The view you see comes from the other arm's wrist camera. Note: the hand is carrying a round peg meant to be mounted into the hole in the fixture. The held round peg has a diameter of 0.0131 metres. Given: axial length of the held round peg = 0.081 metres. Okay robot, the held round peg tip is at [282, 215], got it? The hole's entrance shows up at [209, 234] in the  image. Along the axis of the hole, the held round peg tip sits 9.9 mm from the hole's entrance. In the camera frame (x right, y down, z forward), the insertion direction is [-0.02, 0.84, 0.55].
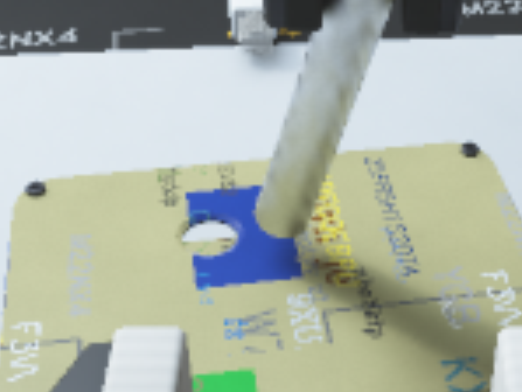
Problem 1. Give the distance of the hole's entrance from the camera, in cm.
28.1 cm
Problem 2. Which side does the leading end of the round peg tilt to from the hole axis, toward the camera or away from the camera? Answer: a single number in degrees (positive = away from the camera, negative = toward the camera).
13
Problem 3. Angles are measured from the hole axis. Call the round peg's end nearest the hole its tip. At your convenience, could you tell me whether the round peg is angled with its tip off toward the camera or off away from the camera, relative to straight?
Away
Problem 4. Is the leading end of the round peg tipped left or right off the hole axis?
left
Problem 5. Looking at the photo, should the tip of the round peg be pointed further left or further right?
It should be pointed further right.
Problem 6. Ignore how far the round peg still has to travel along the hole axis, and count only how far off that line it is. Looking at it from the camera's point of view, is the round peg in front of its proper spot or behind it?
front
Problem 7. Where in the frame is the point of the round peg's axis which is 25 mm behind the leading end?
[306, 146]
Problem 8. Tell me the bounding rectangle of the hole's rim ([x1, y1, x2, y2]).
[182, 216, 237, 252]
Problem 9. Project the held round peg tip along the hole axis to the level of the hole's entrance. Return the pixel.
[282, 248]
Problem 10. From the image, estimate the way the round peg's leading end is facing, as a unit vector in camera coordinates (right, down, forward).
[-0.25, 0.69, 0.68]
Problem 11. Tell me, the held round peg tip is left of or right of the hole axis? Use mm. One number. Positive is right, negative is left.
17
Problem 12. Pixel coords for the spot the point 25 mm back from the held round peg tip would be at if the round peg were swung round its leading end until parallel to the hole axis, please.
[281, 128]
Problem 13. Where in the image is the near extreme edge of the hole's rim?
[209, 252]
